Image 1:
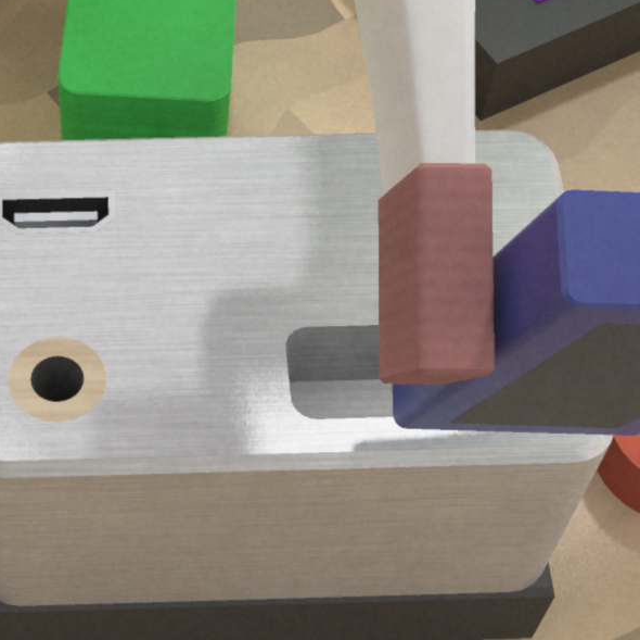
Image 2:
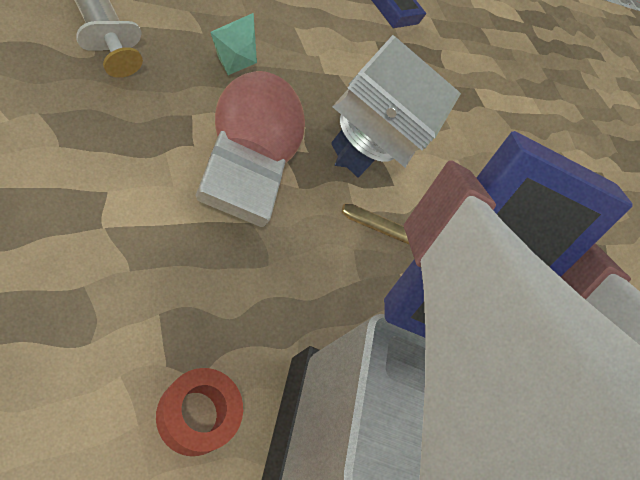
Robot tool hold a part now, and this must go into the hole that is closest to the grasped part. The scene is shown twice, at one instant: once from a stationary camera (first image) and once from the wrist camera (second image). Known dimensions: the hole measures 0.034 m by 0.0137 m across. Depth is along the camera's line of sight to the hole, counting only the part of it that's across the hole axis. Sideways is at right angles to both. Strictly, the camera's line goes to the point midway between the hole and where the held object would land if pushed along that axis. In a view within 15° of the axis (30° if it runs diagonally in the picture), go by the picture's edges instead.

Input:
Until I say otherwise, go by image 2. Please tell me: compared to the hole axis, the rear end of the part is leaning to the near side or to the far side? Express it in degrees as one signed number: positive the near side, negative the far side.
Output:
-9

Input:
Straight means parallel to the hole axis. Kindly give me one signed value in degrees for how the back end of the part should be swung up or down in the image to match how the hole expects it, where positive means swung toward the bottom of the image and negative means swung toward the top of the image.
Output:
+17°

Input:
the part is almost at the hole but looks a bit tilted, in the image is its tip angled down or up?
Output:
its tip is angled down.

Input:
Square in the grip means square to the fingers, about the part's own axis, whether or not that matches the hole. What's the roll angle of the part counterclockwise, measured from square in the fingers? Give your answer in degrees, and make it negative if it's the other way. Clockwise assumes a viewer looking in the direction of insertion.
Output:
-1

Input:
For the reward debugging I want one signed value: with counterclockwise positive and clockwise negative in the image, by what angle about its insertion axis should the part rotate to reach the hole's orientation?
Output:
2°

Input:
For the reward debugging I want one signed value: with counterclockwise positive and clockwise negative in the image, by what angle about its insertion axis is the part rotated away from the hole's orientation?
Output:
-2°

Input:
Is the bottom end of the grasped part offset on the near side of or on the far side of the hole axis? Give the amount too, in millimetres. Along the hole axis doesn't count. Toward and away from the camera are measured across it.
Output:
Near side, 1.7 mm
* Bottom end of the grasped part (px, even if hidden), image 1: (517, 389)
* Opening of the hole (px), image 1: (421, 369)
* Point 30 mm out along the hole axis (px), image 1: (462, 231)
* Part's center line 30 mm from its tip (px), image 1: (610, 331)
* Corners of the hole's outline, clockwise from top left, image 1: (283, 327), (544, 320), (563, 412), (292, 420)
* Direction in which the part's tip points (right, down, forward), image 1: [-0.08, 0.24, 0.97]
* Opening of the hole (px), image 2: (435, 374)
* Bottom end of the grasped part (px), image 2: (430, 328)
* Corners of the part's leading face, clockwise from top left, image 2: (384, 298), (471, 334), (476, 359), (385, 321)
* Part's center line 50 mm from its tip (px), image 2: (547, 196)
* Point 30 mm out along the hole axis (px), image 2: (509, 344)
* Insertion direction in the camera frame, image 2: [-0.45, 0.45, 0.77]
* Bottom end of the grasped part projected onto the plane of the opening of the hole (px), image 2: (412, 337)
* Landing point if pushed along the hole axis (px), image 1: (502, 425)

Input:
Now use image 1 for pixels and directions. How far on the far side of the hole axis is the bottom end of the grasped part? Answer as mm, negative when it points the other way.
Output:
-3.9

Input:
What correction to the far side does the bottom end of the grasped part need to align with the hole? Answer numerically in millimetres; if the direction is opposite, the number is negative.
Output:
+3.9
